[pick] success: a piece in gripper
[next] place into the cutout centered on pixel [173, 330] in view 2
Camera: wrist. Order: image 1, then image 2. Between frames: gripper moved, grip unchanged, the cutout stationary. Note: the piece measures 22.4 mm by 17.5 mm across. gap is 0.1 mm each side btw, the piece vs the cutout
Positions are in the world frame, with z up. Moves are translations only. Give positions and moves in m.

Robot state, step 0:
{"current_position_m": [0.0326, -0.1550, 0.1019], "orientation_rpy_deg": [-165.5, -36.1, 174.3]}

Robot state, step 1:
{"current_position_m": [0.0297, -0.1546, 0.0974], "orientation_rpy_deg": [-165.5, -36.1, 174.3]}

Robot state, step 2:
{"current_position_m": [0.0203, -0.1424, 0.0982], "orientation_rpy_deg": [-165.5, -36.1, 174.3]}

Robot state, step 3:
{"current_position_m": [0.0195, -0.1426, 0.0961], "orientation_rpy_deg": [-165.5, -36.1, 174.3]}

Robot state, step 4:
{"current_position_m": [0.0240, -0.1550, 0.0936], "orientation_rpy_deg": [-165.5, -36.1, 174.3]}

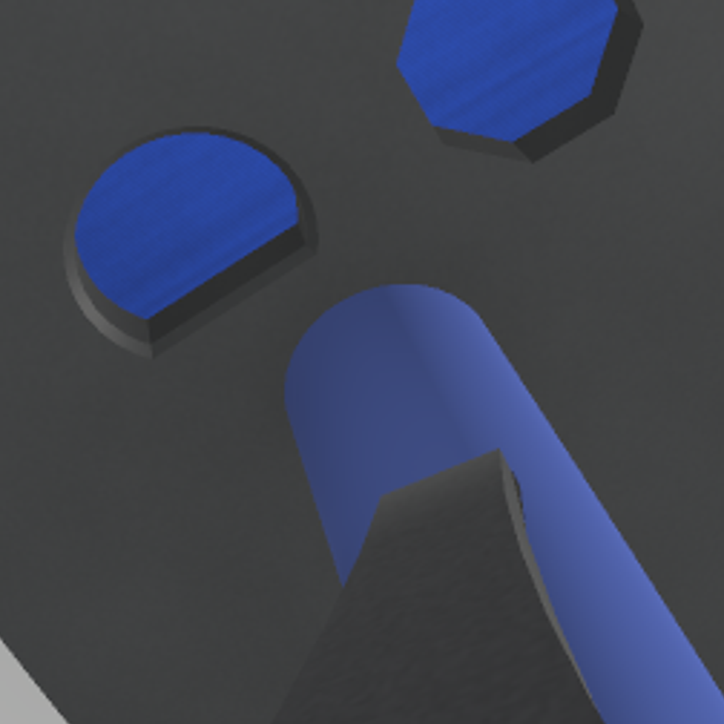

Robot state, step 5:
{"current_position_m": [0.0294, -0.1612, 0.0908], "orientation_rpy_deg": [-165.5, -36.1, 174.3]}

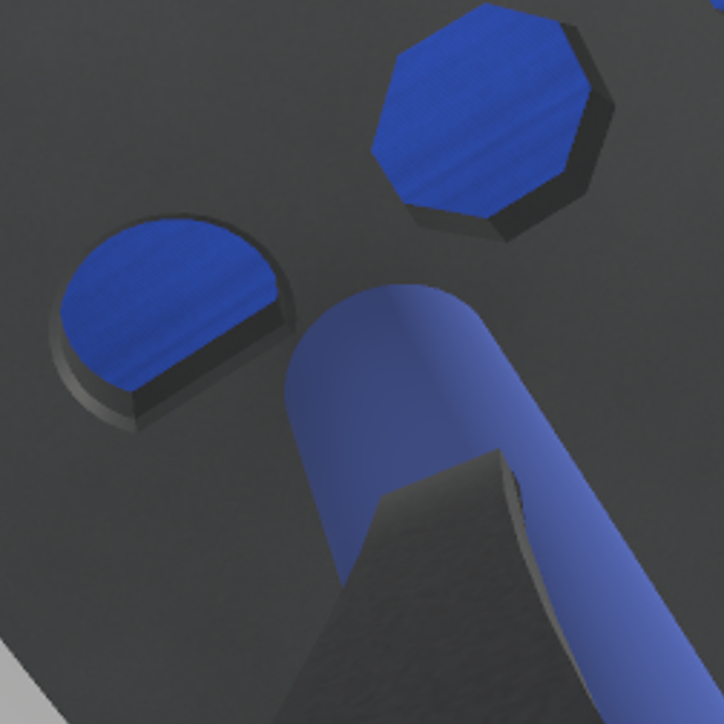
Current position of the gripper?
[0.0294, -0.1612, 0.0908]
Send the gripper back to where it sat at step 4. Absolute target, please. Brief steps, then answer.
Now at [0.0294, -0.1612, 0.0908]
Move by [-0.0054, 0.0062, 0.0028]
x: 0.0294 - 0.0054 = 0.0240
y: -0.1612 + 0.0062 = -0.1550
z: 0.0908 + 0.0028 = 0.0936
So: [0.0240, -0.1550, 0.0936]
